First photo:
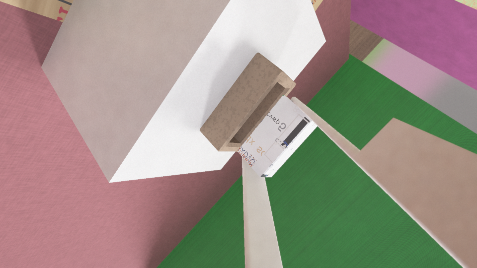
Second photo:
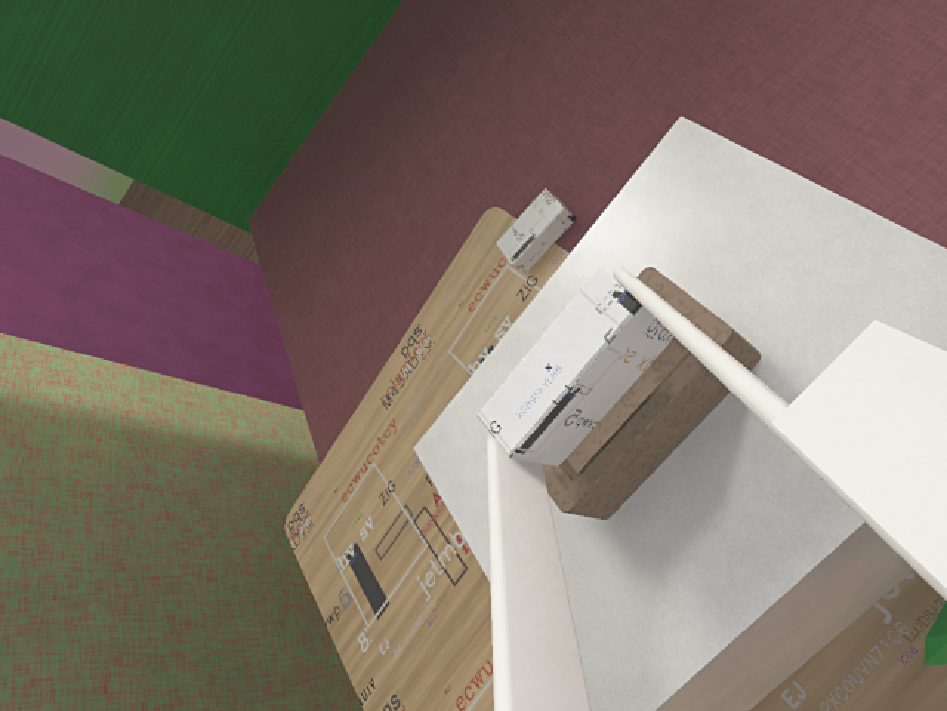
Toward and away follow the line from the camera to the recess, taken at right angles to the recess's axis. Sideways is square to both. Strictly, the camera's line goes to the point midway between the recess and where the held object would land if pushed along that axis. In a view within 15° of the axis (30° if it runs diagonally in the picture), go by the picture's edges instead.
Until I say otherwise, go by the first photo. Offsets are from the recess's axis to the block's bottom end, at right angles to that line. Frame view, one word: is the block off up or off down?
down
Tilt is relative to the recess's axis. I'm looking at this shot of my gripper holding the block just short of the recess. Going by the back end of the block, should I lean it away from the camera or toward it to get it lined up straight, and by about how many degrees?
Away from the camera, 6°
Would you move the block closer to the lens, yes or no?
No
